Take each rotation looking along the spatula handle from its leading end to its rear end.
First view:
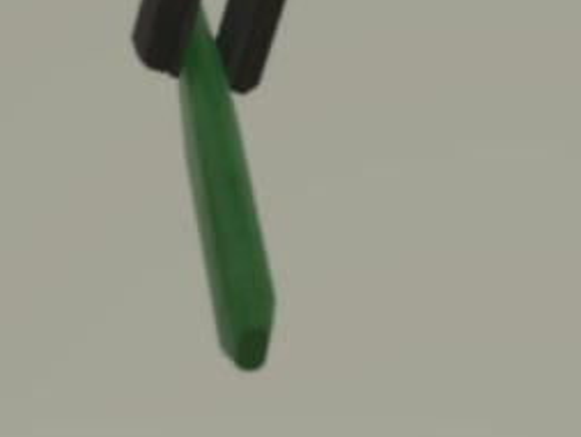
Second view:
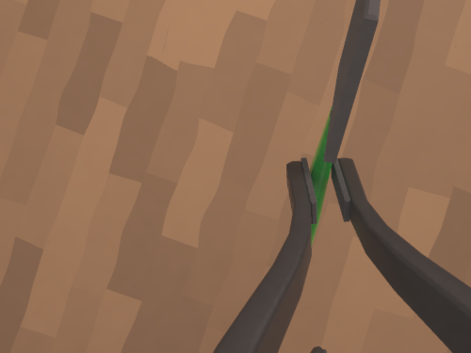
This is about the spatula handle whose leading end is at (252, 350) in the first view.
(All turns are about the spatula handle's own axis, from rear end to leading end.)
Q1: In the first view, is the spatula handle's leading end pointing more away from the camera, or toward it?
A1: toward

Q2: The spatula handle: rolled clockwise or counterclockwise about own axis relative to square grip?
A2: counterclockwise
